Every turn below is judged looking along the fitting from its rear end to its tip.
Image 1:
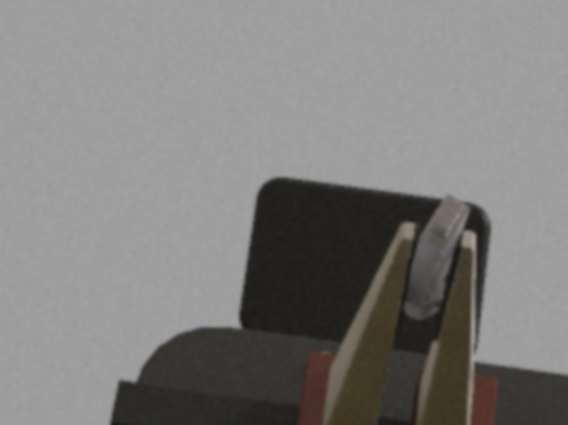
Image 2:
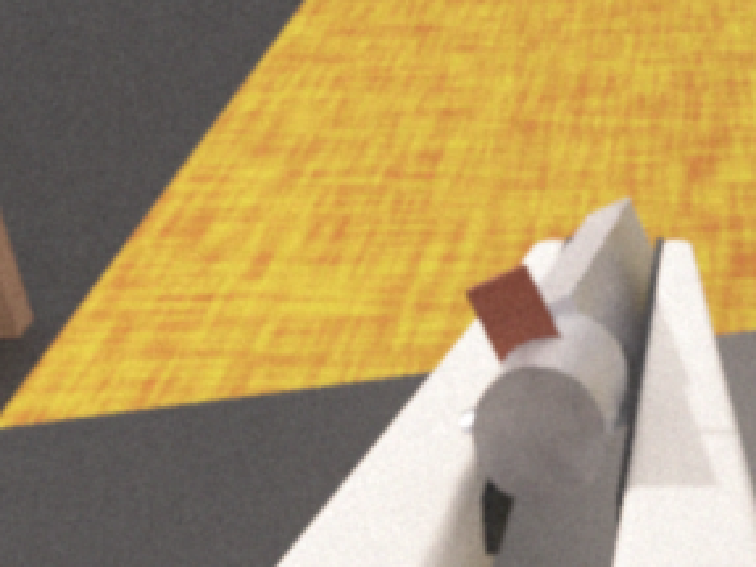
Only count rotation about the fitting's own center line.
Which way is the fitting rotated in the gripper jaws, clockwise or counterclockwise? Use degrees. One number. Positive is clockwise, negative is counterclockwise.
-24
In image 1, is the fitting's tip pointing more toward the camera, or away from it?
toward
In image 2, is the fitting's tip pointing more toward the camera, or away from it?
away
